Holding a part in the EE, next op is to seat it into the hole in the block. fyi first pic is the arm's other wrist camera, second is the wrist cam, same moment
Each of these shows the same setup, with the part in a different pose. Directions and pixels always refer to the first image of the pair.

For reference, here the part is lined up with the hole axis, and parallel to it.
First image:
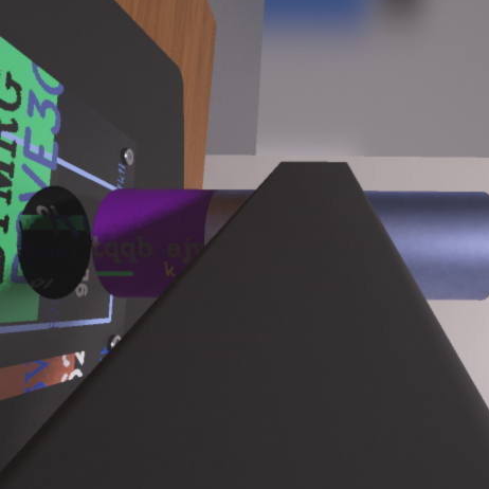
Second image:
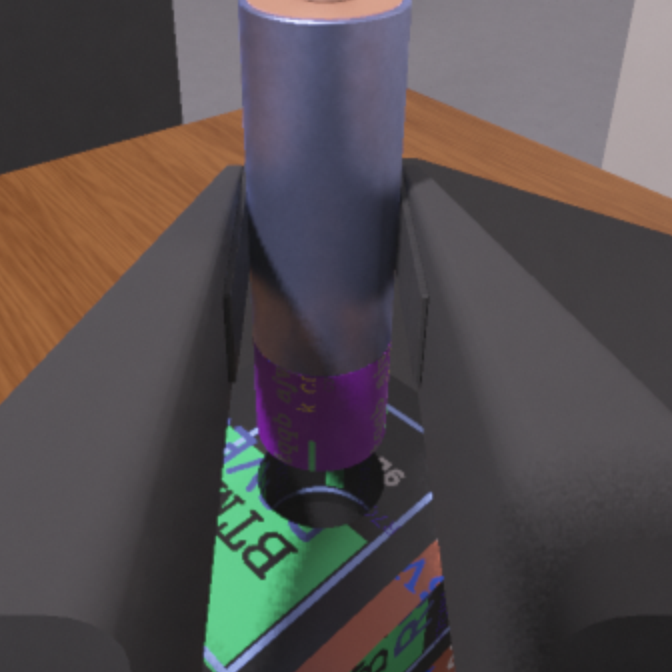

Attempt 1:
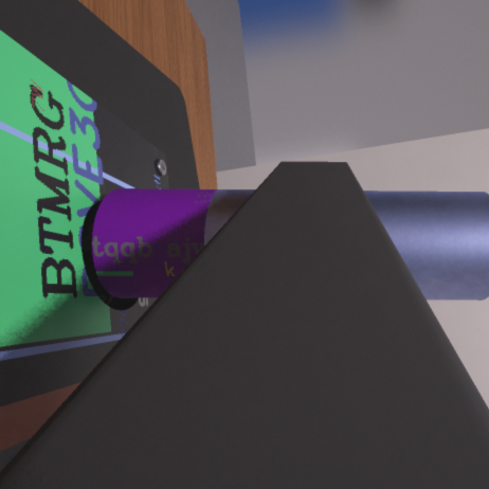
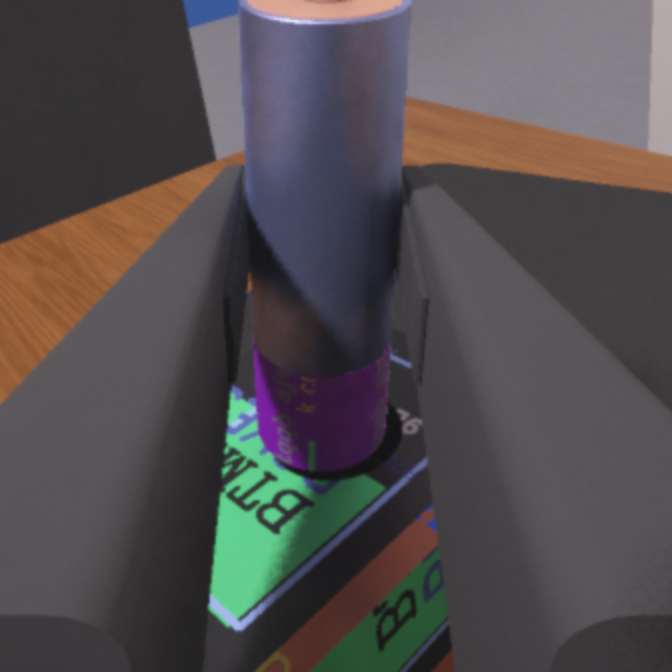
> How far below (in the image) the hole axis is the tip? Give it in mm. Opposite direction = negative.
-2.2

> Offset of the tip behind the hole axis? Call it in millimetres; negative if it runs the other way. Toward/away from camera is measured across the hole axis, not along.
-0.8

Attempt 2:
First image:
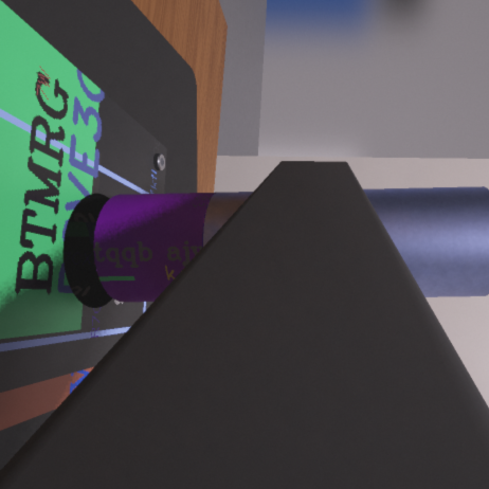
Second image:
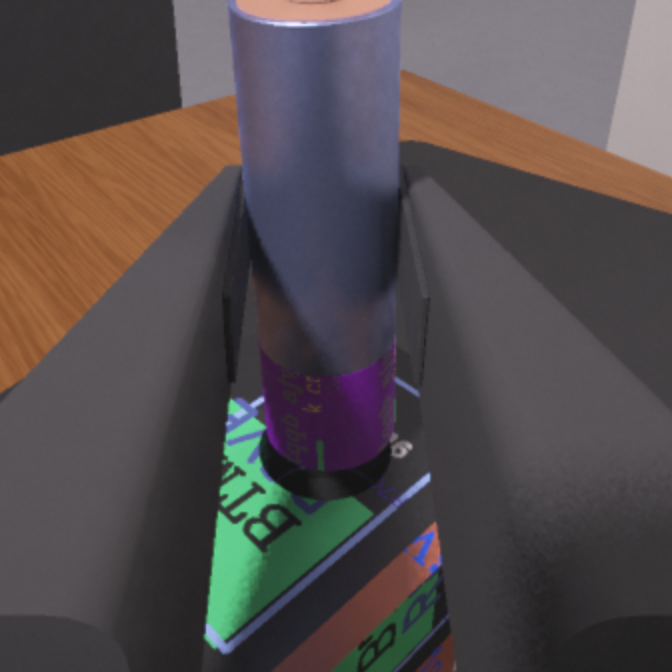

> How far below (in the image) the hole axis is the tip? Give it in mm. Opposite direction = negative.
-0.5

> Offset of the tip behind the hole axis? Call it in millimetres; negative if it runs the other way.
1.9
